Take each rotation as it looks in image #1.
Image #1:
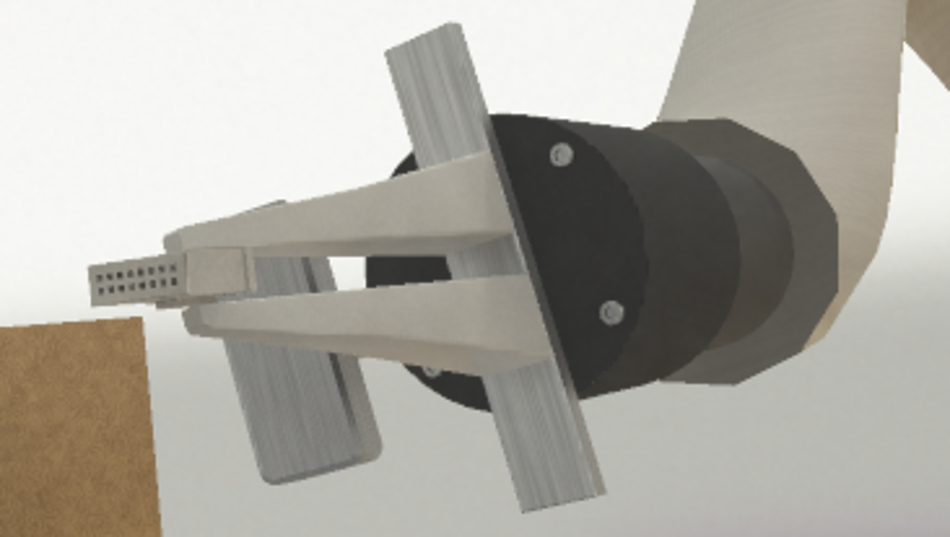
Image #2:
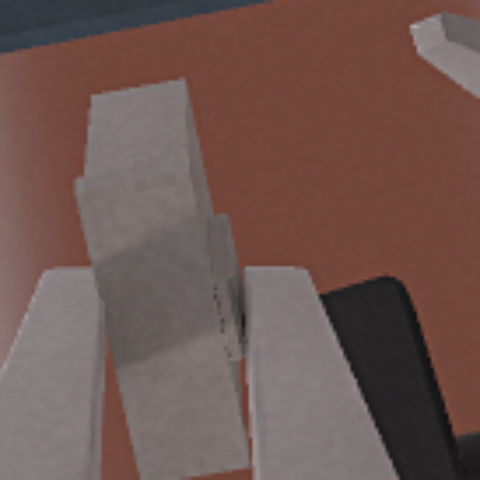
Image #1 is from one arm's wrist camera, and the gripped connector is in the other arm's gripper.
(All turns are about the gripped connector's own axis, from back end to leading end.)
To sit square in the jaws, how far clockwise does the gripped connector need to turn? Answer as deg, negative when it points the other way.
-11
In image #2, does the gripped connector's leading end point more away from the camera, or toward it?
Away
